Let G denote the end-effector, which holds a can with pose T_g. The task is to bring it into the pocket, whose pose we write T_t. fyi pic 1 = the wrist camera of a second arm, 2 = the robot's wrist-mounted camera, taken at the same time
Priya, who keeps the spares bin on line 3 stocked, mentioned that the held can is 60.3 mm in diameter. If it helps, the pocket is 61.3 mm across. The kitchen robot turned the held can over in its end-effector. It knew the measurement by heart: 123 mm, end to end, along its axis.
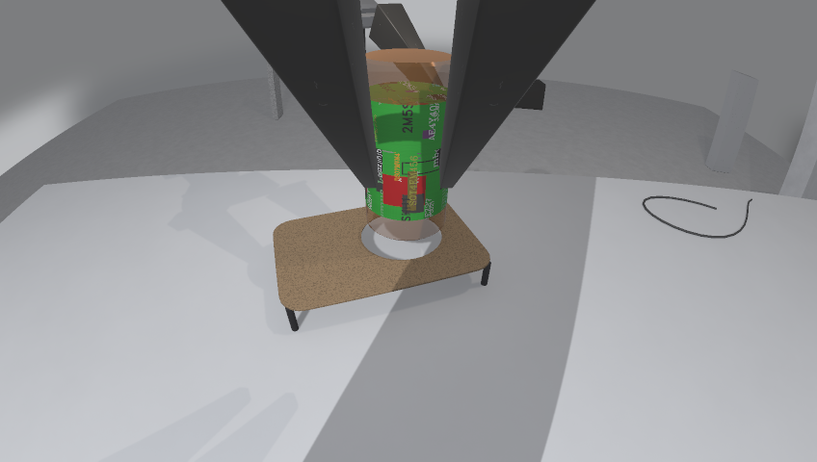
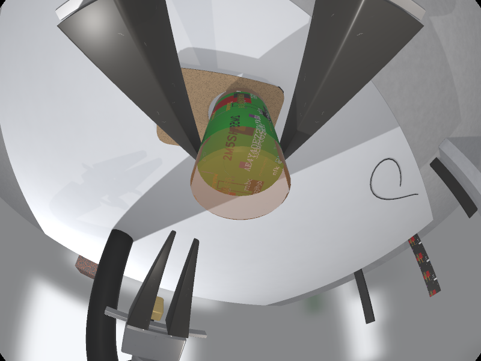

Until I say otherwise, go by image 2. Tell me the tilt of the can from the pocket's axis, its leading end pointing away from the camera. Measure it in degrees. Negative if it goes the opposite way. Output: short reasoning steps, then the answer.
If it were straight, the can would be seen about 21° from end-on
It's seen about 21° from end-on
Its rear end leans 21 - 21 = 0°
=> 0
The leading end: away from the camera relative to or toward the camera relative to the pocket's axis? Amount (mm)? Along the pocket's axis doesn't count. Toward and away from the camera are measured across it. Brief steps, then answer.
Image 2: leading end at (240, 112), pocket at (233, 115)
Image 1: leading end at (405, 218), pocket at (401, 233)
Let g be the gap along the axis, d the offset away from image 2's camera, and s the offset to the right in image 2
s ≈ 7.5 mm
In image 2 it looks -3.7 mm out along the axis: 0.37 g + 0.93 d - 0.04 s = -3.7
In image 1 it looks 11.2 mm out along the axis: 0.81 g - 0.51 d + 0.28 s = 11.2
Solving: g = 7.1 mm, d = -6.5 mm
=> toward, 6.5 mm
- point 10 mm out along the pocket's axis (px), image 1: (401, 222)
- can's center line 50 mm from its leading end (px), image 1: (406, 159)
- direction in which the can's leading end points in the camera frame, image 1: [-0.02, 0.81, 0.58]
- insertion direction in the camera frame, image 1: [-0.01, 0.82, 0.58]
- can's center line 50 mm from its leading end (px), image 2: (240, 132)
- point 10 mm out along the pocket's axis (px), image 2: (233, 118)
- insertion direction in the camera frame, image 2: [0.00, -0.67, 0.75]
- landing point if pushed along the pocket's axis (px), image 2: (240, 110)
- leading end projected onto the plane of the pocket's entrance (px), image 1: (405, 226)
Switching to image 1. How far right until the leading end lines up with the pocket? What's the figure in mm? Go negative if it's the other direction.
-3.5
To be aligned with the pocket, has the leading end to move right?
no
